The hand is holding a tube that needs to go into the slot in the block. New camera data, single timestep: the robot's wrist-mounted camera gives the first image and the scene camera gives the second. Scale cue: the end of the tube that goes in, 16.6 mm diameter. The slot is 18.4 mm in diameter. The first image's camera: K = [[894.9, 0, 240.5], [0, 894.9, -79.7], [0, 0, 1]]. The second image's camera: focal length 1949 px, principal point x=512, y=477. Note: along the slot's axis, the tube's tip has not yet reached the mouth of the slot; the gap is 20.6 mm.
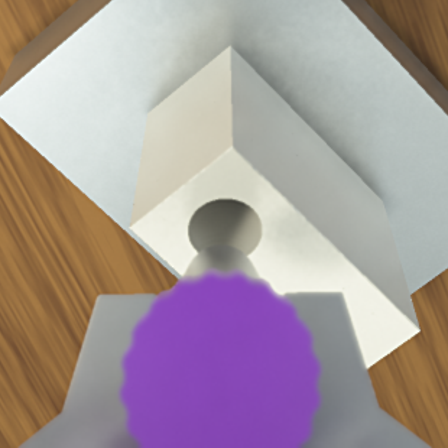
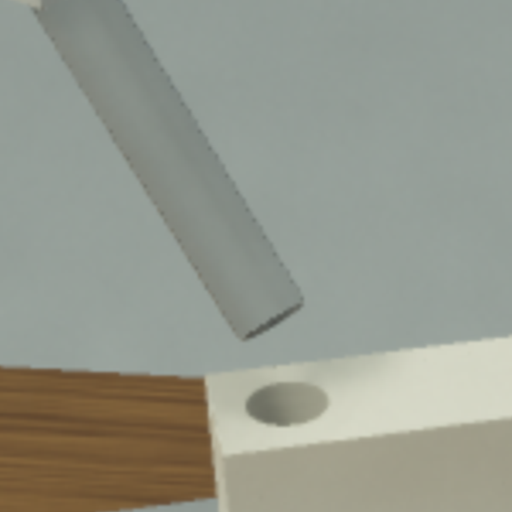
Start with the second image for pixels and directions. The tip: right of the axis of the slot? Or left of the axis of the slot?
Left

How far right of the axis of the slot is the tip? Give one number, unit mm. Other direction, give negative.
-2

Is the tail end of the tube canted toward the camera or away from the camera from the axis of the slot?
Away

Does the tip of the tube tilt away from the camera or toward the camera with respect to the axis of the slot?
Toward
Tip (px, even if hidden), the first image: x=221, y=283
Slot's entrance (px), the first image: x=225, y=230
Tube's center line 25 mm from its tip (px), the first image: x=221, y=295
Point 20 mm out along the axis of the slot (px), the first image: x=225, y=286
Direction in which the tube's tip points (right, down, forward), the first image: [-0.02, 0.30, 0.95]
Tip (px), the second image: x=273, y=321
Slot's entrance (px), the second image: x=287, y=403
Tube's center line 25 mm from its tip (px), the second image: x=210, y=220
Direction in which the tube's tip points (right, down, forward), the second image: [0.50, 0.83, 0.24]
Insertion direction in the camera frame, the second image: [0.00, 0.83, 0.56]
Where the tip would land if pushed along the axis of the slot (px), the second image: x=280, y=404
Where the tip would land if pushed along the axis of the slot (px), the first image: x=221, y=226

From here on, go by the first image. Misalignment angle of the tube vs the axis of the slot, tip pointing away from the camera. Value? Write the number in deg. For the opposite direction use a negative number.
34

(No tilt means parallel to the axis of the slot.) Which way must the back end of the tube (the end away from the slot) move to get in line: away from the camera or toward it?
Away from the camera
